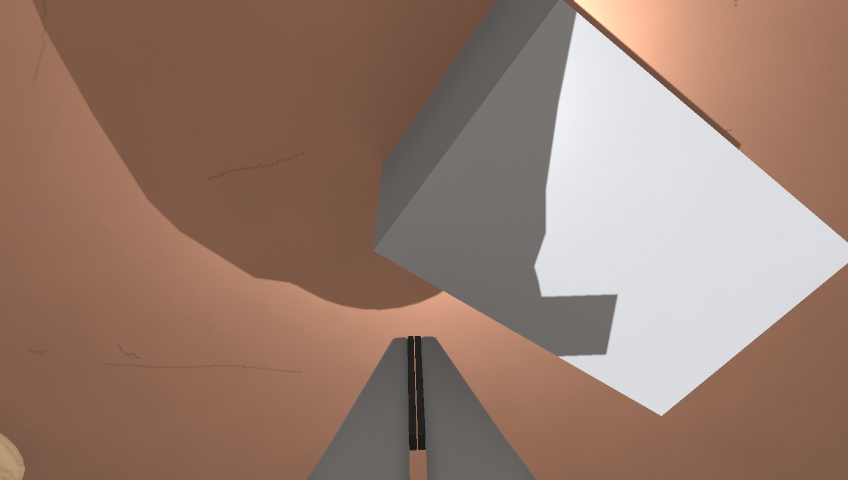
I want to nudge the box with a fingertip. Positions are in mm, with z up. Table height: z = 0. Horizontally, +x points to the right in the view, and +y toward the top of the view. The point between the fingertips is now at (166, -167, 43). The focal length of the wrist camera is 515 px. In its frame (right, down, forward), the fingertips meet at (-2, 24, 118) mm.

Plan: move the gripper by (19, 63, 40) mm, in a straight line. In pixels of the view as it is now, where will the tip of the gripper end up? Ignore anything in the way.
(598, 106)

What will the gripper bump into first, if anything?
Nothing

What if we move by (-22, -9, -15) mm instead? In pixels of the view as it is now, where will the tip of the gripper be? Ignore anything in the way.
(329, 336)

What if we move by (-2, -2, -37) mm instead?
(405, 267)
